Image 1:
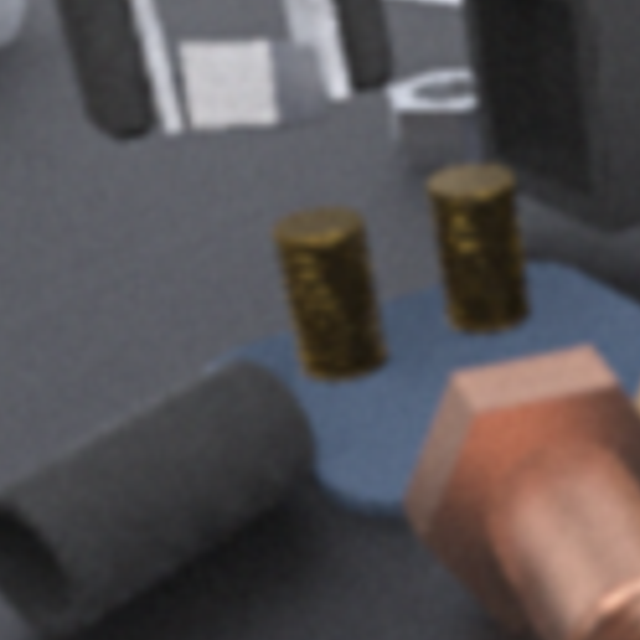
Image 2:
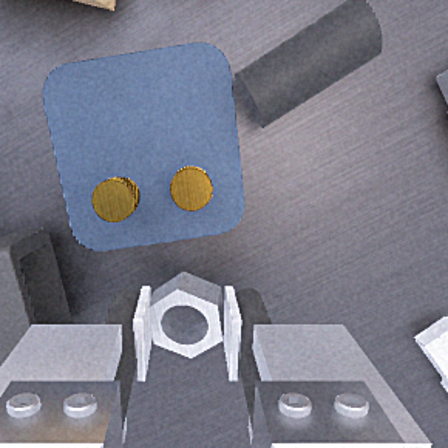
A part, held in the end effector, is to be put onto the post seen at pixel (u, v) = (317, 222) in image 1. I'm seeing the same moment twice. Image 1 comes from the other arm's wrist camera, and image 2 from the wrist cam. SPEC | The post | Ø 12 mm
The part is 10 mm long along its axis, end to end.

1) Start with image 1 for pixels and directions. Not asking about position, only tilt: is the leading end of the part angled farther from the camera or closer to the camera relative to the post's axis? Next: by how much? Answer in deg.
16.8 degrees closer
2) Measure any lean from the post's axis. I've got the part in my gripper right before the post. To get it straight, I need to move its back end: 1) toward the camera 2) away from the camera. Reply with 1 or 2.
1
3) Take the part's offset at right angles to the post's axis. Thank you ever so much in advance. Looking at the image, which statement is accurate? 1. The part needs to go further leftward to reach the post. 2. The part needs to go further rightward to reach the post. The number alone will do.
2
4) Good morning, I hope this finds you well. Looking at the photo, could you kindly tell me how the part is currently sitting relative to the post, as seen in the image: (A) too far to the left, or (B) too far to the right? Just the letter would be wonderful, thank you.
A
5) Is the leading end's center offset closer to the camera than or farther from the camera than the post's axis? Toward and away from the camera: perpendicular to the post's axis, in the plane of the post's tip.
farther
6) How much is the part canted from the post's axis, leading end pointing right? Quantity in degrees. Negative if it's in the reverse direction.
-5.4
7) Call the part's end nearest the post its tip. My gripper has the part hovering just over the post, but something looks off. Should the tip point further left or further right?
Further right.
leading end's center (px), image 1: [246, 127]
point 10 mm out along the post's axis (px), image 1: [301, 141]
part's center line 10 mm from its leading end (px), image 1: [237, 48]
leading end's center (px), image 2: [190, 305]
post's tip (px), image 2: [191, 189]
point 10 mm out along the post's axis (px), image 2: [191, 192]
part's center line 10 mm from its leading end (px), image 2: [184, 324]
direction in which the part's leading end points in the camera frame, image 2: [0.15, -0.55, 0.82]
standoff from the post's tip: 3.5 mm
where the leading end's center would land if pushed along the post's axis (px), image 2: [190, 302]
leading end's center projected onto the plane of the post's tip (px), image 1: [252, 152]
